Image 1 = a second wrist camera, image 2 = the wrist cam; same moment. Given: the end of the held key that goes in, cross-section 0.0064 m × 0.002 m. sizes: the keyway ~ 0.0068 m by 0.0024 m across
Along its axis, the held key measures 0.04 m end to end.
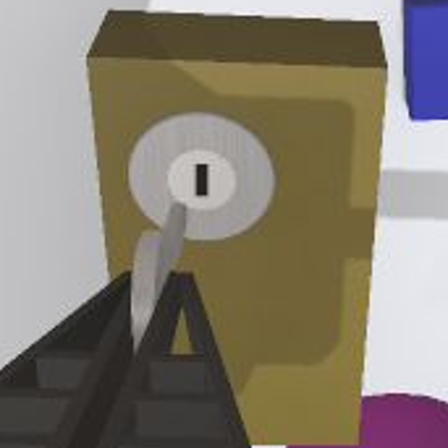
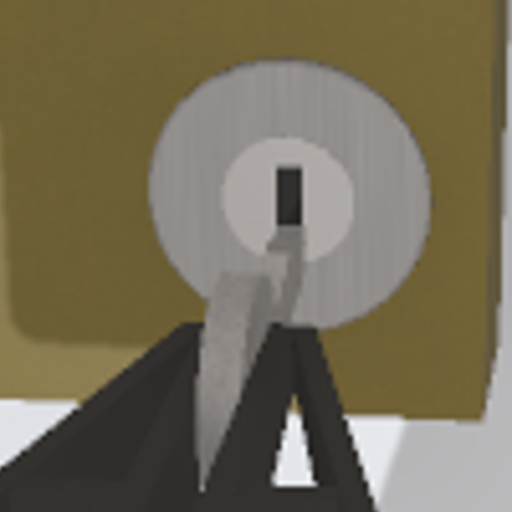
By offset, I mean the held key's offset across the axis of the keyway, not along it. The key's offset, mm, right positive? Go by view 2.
2.5 mm
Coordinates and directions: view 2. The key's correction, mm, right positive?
-2.5 mm
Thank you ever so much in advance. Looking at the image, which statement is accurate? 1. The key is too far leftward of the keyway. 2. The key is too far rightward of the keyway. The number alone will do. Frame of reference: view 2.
2
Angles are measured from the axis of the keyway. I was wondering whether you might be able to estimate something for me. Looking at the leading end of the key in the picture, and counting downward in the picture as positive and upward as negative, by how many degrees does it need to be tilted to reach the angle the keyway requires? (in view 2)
+7°
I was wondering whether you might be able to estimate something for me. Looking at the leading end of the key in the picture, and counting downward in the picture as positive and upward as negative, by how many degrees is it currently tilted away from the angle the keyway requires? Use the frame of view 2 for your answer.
-7°
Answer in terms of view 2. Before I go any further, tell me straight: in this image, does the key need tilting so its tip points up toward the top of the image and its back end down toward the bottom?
No
